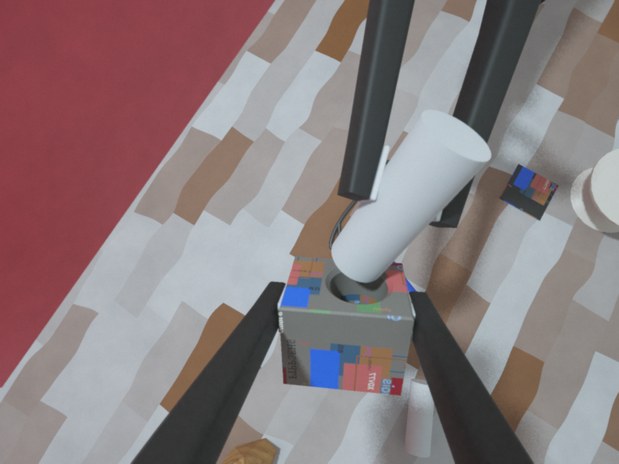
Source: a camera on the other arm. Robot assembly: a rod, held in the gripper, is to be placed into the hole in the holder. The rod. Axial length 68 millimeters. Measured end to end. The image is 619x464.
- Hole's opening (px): (358, 282)
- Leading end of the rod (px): (357, 258)
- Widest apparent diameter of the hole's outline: 59 px
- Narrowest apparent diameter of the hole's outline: 34 px
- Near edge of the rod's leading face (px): (352, 279)
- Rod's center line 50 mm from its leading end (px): (422, 176)
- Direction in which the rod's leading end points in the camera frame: [-0.36, 0.62, 0.69]
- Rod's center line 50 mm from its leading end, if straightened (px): (364, 146)
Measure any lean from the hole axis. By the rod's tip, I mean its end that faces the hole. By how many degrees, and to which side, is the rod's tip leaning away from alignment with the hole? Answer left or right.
24 degrees, left
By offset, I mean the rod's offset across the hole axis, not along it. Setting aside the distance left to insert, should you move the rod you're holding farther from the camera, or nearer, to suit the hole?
Nearer
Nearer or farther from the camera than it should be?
farther
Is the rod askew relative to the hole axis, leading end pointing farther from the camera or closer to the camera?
Farther
